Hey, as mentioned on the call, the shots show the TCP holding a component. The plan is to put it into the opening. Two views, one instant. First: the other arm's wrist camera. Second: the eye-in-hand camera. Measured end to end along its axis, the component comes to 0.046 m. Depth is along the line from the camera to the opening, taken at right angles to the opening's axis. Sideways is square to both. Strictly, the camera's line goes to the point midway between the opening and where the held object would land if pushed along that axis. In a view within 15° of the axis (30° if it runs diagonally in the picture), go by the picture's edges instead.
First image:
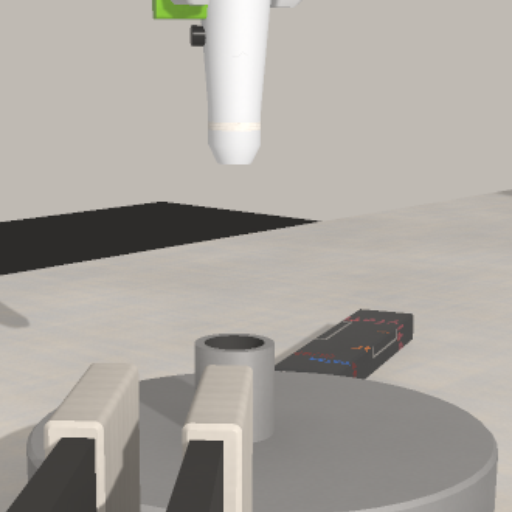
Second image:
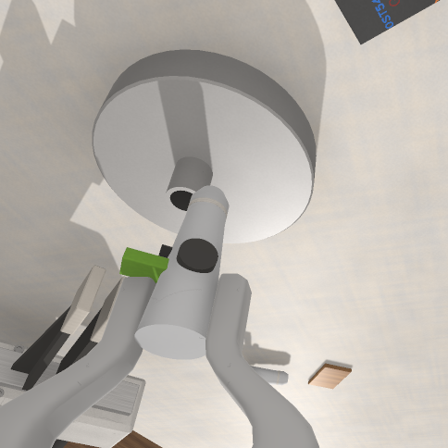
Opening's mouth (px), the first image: (234, 342)
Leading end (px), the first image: (234, 163)
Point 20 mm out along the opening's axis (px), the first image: (235, 223)
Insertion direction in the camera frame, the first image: [-0.01, 0.96, 0.26]
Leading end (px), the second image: (212, 194)
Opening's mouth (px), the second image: (185, 201)
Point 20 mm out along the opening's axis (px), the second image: (171, 244)
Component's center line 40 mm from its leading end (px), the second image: (179, 320)
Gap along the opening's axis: 26 mm
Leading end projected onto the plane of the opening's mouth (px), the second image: (228, 133)
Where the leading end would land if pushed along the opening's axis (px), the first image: (233, 298)
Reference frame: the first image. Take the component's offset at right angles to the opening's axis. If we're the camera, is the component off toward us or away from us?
away from us
